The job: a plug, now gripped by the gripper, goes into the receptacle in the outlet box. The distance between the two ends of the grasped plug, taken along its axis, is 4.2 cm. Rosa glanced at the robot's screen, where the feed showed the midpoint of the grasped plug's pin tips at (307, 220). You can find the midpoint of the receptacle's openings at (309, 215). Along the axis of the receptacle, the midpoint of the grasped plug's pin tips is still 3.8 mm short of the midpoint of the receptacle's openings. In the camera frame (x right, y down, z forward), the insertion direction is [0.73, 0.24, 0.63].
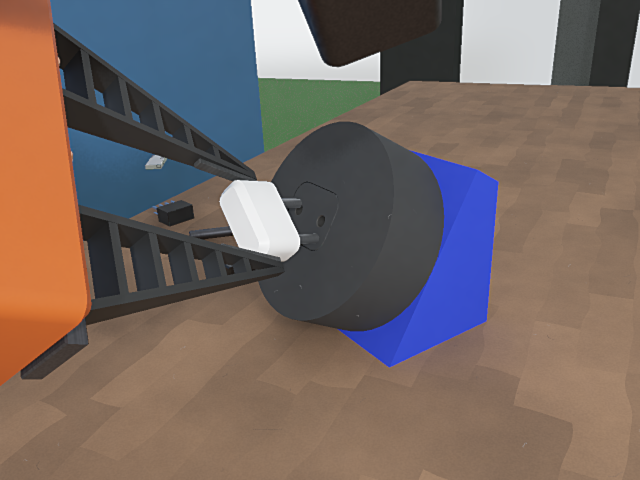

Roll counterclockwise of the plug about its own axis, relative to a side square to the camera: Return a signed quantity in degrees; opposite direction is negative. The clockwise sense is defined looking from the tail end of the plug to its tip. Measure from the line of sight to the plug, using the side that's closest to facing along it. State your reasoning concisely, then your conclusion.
Across its tip, its midline runs from (297, 199) to (318, 242)
Square to the camera, that would run from (307, 195) to (308, 245)
So it's rolled about 32° counterclockwise
Answer: 32
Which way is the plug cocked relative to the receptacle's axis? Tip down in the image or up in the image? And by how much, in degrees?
13° up
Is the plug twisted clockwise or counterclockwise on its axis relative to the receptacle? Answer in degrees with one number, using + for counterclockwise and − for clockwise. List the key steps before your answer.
Across its tip, its midline runs from (297, 199) to (318, 242)
Matched to the receptacle, that would run from (289, 212) to (326, 229)
So it's rolled about 39° clockwise
Answer: -39
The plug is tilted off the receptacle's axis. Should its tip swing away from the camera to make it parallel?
No
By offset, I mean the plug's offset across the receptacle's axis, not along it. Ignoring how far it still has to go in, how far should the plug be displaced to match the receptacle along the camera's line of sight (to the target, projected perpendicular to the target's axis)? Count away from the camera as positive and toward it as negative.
+5.1 mm
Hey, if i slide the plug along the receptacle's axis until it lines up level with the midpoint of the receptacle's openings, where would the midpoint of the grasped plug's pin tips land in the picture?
(313, 222)
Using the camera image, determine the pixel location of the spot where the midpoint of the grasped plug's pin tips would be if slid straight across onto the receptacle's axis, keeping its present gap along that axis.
(303, 213)
